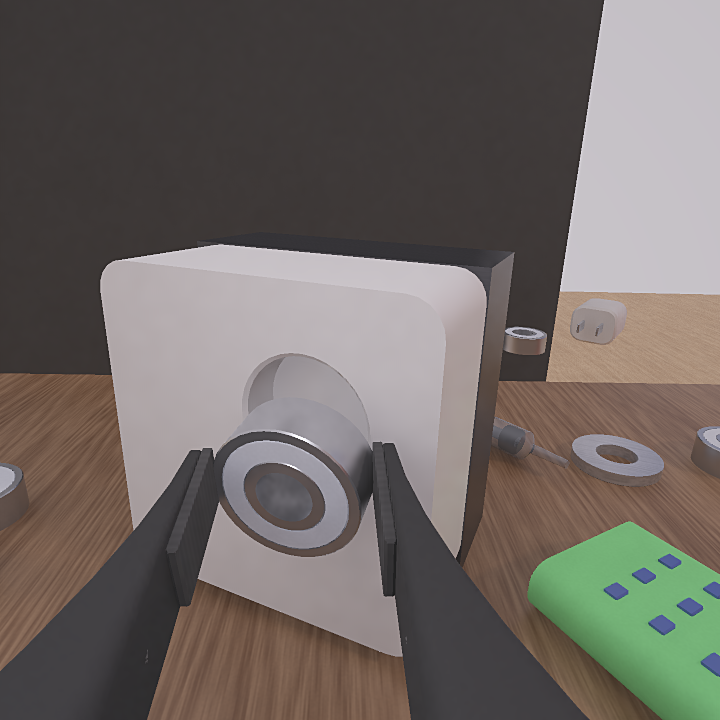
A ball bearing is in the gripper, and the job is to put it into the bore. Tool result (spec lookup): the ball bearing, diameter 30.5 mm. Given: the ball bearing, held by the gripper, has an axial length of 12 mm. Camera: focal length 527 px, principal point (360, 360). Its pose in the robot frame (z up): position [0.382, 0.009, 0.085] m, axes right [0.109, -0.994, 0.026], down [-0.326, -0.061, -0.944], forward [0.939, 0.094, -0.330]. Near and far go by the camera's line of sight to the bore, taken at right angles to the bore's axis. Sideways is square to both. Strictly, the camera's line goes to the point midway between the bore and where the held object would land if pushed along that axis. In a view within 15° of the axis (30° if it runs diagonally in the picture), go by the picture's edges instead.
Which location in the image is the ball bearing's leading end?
(305, 460)
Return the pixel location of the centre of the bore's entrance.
(302, 423)
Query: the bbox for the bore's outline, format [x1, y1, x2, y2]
[245, 357, 365, 485]
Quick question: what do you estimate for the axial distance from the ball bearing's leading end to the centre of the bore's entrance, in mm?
7.9
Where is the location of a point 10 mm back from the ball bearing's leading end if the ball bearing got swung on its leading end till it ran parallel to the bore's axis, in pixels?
(279, 484)
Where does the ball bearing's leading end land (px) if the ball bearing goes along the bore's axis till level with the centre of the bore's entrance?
(323, 444)
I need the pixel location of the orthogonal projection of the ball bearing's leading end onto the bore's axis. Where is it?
(283, 438)
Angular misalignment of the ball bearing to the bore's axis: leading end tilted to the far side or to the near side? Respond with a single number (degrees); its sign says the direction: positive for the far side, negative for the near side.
0.0
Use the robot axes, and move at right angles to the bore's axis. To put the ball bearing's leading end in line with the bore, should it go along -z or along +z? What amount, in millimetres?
3.9 mm +z
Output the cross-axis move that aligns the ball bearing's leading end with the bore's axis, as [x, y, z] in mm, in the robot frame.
[1.6, 5.0, 3.9]
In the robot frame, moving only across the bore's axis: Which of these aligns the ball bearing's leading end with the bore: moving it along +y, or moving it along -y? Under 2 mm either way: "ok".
+y
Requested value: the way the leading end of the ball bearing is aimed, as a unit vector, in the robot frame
[0.98, -0.17, 0.14]
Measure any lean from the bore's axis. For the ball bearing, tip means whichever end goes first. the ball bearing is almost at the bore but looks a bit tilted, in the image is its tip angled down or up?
its tip is angled up.
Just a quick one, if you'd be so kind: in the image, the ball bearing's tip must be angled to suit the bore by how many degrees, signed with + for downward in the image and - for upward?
+11.6°
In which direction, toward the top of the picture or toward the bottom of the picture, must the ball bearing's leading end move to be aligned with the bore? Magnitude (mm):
6.5 mm up
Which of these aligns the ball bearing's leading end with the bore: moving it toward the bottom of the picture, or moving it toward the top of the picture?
up
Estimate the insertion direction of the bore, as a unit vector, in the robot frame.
[0.95, -0.31, 0.00]
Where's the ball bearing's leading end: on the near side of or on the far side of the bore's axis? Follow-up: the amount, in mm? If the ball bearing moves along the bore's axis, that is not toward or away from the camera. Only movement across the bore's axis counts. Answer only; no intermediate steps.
0.8 mm to the near side
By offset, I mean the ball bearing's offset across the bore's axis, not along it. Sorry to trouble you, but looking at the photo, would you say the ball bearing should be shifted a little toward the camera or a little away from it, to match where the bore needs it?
away
